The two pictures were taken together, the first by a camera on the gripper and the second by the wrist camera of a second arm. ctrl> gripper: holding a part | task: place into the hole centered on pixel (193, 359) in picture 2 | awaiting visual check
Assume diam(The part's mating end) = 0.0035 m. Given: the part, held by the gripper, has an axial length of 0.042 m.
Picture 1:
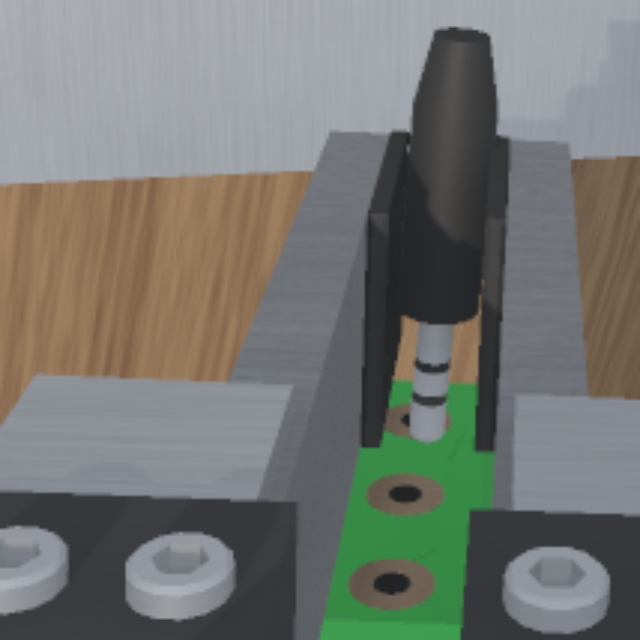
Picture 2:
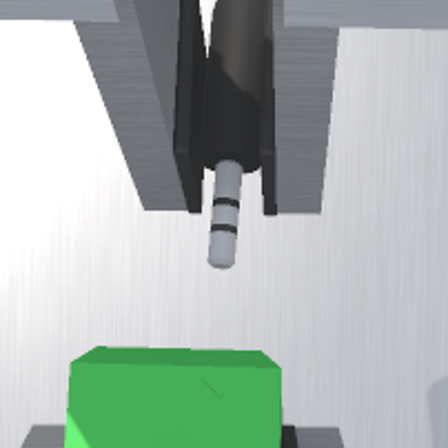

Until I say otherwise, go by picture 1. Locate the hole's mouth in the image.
(391, 583)
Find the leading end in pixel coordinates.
(425, 436)
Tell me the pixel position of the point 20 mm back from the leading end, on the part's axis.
(442, 249)
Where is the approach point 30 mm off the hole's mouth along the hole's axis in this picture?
(402, 300)
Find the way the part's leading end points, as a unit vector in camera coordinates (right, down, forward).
[-0.11, 0.97, 0.22]
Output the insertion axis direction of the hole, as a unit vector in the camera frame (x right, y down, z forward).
[-0.06, 0.97, 0.22]
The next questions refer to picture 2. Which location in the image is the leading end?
(220, 266)
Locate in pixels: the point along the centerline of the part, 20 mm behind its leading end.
(233, 120)
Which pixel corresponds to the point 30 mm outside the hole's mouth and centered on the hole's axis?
(203, 126)
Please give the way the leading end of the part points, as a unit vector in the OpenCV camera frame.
[-0.07, 0.97, -0.21]
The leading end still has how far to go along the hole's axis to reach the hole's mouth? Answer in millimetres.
13 mm
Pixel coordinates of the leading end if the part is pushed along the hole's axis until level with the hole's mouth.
(216, 367)
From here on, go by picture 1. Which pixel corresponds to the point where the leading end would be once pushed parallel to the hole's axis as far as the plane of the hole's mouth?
(421, 554)
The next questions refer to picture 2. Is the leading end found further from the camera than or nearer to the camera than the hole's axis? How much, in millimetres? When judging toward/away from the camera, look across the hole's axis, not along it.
5 mm further
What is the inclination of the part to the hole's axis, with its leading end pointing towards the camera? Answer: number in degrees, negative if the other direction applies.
0
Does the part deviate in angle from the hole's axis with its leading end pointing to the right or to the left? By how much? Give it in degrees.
3° left
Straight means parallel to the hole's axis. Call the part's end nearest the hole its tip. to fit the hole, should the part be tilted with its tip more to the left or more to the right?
right
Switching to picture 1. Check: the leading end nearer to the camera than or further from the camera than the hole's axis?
Further
